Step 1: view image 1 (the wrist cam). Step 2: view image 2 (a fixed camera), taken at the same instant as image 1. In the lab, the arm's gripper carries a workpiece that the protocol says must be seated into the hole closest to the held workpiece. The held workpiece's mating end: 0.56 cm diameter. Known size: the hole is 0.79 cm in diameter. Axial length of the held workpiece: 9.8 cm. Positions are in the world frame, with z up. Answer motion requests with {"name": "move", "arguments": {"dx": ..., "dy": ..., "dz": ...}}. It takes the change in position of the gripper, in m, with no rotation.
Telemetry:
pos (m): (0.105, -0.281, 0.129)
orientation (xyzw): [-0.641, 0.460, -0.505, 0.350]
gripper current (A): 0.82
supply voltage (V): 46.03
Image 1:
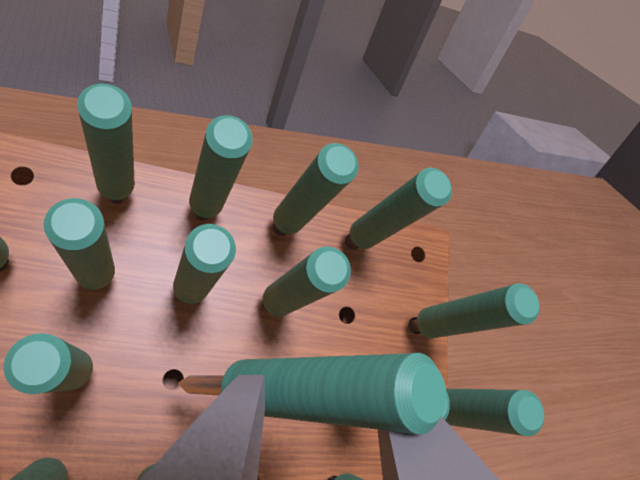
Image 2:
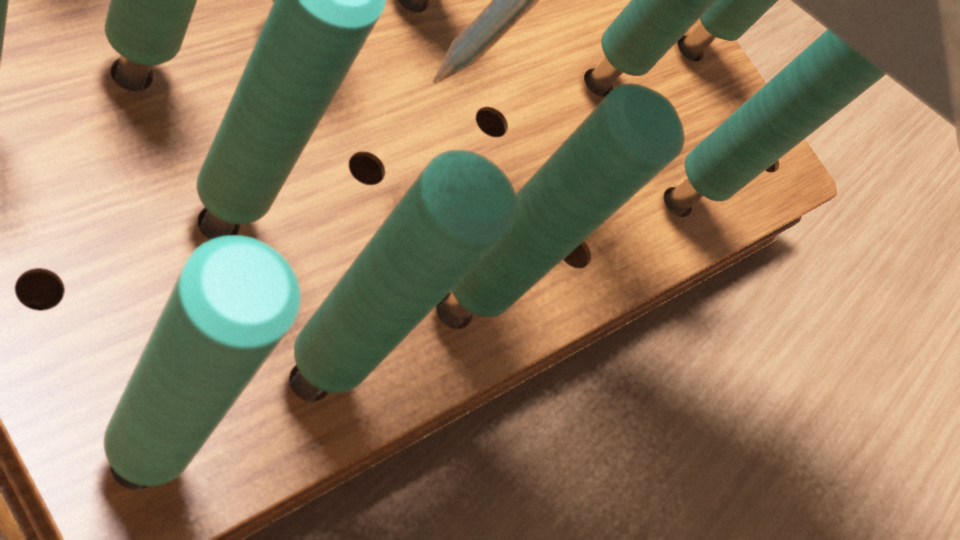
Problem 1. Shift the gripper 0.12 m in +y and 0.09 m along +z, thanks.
{"name": "move", "arguments": {"dx": 0.000, "dy": 0.120, "dz": 0.090}}
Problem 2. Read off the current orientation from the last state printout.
[-0.641, 0.460, -0.505, 0.350]
